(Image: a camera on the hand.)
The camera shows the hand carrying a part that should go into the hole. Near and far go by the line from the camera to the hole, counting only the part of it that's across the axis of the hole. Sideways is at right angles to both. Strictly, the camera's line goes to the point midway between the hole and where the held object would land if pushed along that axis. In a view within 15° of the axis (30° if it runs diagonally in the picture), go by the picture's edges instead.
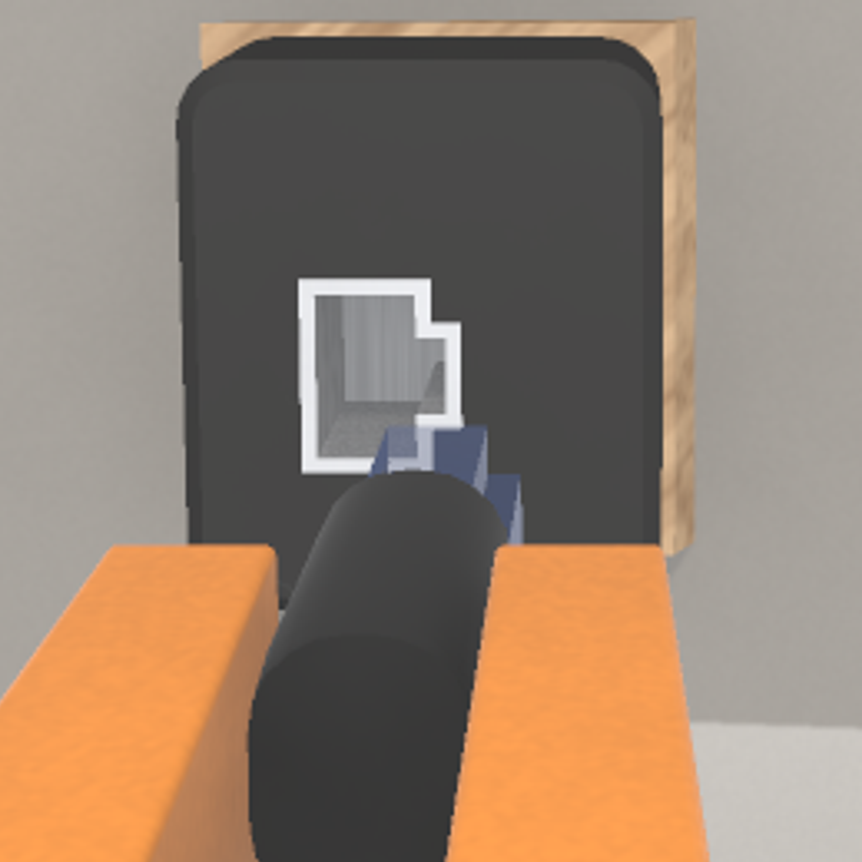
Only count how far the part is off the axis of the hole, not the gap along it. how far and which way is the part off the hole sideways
8 mm right
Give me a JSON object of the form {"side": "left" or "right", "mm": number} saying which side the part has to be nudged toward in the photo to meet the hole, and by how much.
{"side": "left", "mm": 8}
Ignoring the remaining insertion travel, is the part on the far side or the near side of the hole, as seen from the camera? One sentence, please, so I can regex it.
It is on the far side.
